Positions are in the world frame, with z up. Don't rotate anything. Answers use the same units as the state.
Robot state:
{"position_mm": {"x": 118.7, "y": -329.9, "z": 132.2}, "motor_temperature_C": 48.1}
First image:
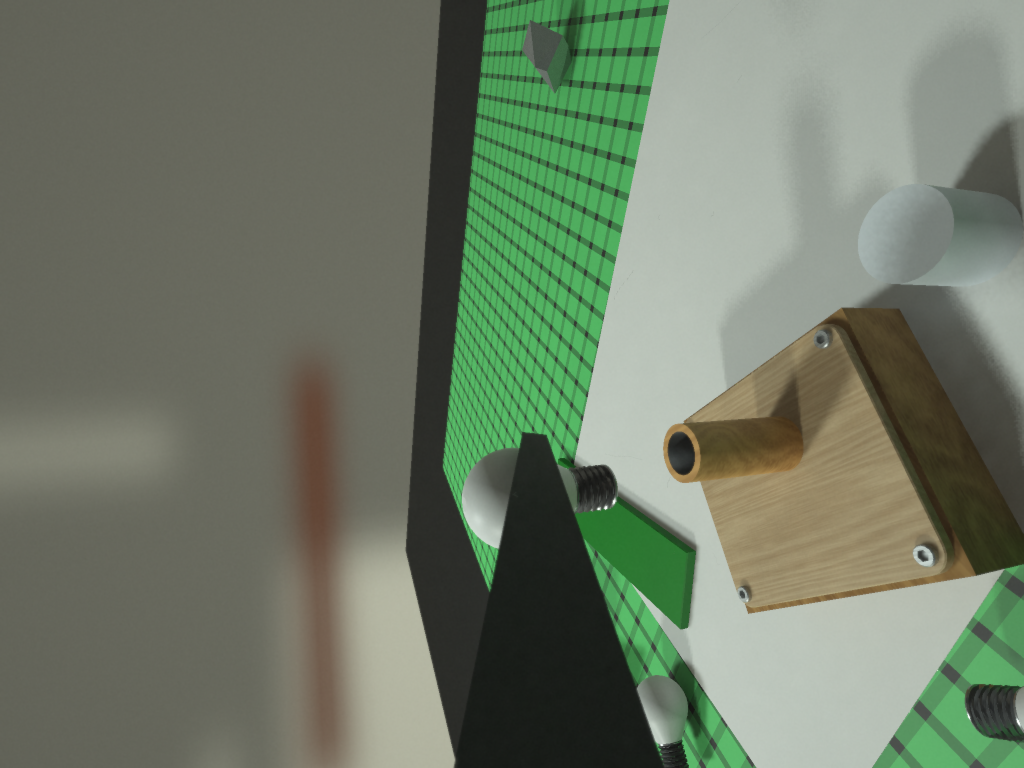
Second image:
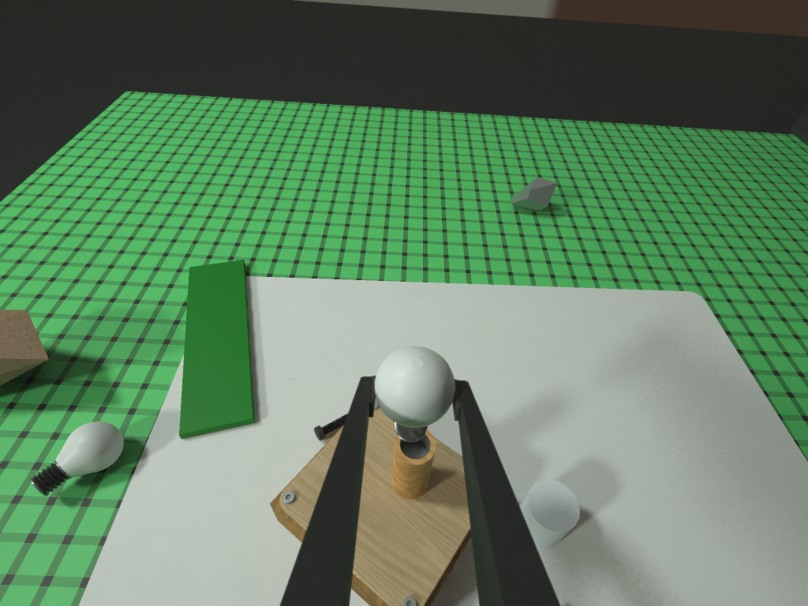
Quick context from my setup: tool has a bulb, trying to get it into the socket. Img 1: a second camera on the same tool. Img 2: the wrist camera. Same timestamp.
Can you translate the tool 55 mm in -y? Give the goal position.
{"x": 118.7, "y": -384.9, "z": 132.2}
